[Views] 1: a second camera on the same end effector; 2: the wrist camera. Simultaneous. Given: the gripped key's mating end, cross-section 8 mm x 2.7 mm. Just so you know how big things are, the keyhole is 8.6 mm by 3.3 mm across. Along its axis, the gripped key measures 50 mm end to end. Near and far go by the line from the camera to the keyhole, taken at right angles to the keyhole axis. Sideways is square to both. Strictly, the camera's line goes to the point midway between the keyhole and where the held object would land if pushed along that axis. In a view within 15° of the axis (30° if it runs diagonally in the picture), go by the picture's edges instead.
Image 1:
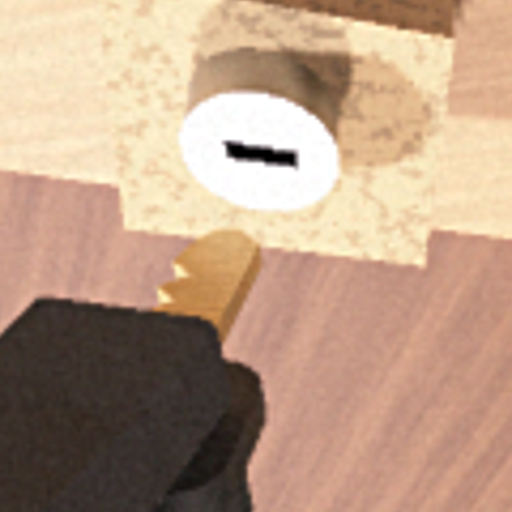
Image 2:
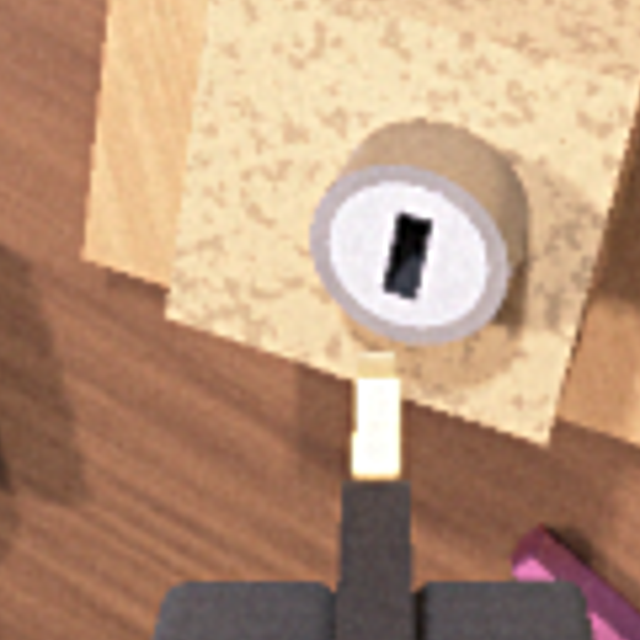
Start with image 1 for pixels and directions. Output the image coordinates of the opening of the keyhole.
[261, 154]
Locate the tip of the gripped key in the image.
[230, 239]
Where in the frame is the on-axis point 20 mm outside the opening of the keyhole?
[252, 274]
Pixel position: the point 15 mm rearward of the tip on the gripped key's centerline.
[194, 305]
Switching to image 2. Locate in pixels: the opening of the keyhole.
[407, 256]
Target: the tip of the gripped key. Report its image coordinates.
[377, 365]
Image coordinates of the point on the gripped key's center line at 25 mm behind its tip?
[375, 581]
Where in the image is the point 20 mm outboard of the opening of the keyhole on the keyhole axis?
[329, 401]
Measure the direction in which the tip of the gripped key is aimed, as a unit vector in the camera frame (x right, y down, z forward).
[-0.04, -0.26, 0.96]
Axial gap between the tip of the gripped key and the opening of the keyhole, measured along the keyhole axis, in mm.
17 mm
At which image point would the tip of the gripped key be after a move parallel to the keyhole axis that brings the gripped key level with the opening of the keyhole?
[439, 242]
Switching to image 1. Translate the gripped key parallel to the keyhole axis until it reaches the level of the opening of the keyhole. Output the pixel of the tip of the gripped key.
[239, 135]
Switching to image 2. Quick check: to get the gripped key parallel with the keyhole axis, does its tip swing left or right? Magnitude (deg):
right, 13°
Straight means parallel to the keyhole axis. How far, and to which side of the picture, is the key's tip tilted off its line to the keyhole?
13° to the left
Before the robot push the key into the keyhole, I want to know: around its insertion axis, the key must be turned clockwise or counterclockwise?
Clockwise
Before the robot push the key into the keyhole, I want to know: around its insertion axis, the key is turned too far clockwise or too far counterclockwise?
Too far counterclockwise
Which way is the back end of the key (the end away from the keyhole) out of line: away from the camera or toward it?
Toward it
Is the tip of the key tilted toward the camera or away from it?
away
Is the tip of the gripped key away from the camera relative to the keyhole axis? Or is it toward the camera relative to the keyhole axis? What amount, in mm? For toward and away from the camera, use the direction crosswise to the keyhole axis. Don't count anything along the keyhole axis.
toward, 3 mm
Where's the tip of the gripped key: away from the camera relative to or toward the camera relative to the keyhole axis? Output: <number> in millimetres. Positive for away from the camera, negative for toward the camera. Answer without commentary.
-3
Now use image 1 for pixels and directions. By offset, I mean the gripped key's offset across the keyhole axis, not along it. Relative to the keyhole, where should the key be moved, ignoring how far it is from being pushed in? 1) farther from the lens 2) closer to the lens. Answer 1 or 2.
1
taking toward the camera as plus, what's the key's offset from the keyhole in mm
+2 mm
